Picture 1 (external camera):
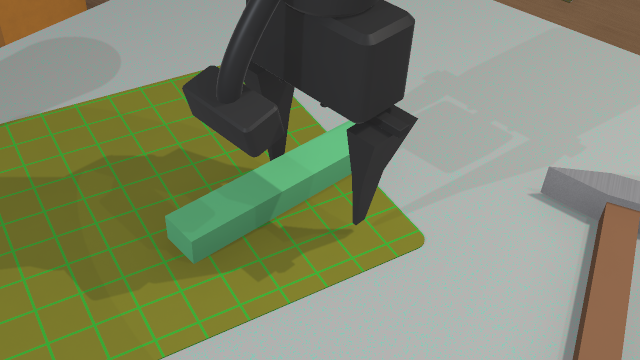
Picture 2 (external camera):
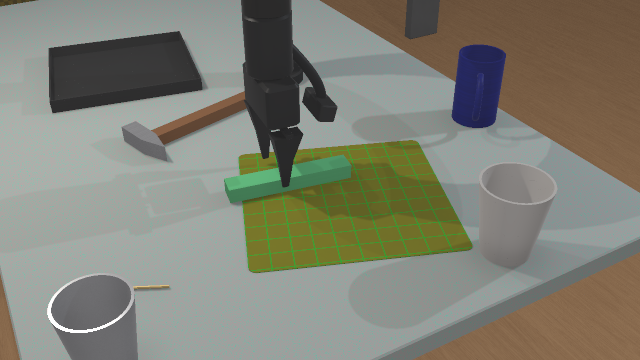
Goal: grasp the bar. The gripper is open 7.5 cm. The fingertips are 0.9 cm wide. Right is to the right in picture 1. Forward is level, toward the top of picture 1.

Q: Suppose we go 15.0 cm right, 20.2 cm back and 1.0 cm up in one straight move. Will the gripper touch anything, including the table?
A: Yes
